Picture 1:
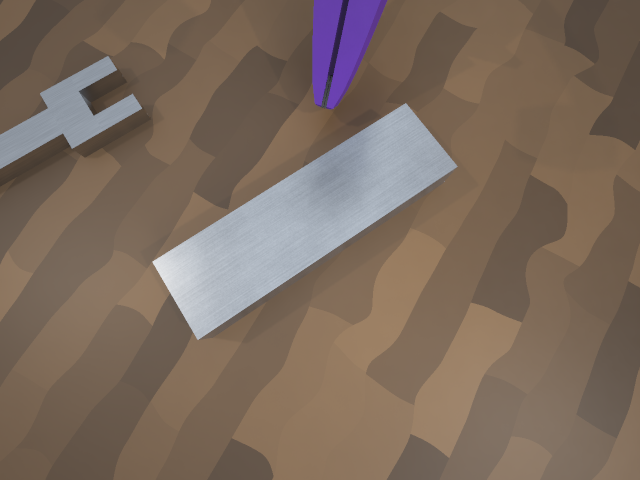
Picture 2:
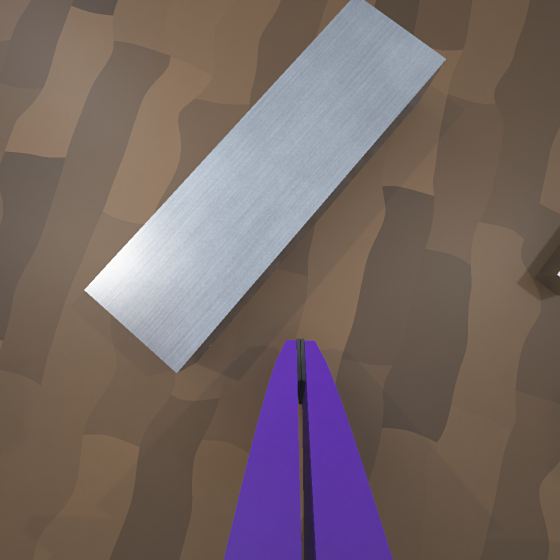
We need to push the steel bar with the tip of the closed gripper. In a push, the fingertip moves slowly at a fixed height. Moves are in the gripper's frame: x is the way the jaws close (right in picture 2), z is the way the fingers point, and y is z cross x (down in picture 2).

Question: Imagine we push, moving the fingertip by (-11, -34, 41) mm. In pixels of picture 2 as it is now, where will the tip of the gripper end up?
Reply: (274, 214)

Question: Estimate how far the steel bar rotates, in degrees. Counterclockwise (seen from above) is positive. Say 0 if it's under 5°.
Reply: -10
